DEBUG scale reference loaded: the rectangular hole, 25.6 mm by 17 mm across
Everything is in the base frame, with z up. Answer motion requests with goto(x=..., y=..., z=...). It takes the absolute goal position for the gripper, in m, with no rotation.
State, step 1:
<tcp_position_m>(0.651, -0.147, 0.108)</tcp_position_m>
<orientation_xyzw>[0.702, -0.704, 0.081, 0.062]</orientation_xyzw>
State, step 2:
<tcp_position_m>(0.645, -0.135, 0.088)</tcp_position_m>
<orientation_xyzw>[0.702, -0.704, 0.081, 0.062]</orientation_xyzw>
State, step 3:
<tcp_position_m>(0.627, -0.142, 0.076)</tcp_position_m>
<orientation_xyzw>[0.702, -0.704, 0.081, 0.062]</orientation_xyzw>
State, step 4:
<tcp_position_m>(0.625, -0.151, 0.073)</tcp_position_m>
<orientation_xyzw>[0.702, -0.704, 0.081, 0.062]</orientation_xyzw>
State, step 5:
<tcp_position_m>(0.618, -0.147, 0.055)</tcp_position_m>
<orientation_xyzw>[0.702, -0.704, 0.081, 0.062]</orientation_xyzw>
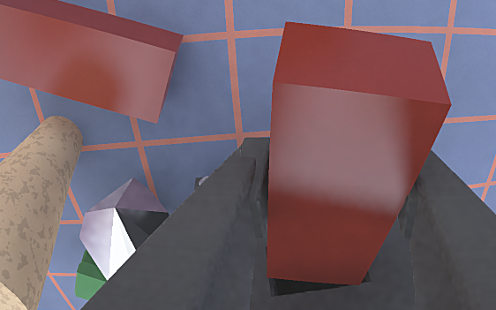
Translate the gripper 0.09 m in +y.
goto(x=0.618, y=-0.057, z=0.055)
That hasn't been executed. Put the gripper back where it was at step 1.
goto(x=0.651, y=-0.147, z=0.108)
